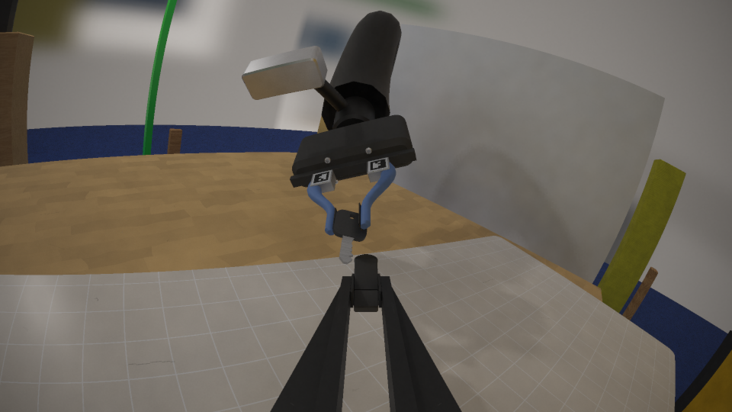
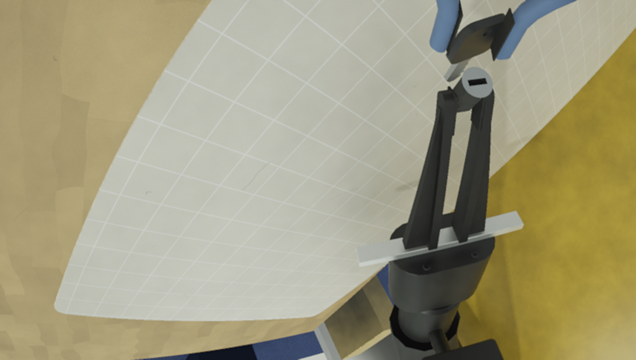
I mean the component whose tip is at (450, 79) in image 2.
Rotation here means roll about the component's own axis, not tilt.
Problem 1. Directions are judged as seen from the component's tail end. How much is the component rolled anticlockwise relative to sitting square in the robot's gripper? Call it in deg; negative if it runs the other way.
+30
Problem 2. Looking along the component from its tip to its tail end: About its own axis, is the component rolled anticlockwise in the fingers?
No
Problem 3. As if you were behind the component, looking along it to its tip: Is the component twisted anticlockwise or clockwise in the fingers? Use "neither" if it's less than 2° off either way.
Anticlockwise
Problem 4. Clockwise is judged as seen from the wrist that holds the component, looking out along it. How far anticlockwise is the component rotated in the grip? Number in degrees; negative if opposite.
+30
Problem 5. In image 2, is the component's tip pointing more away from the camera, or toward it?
Away
